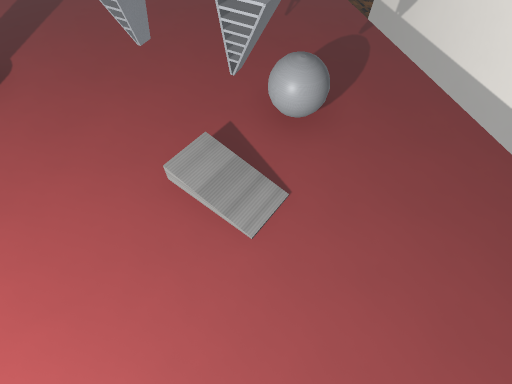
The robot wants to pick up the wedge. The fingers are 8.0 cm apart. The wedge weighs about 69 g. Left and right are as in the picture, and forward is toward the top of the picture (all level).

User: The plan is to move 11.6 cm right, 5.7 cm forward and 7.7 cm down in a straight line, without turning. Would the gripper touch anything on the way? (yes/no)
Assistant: yes
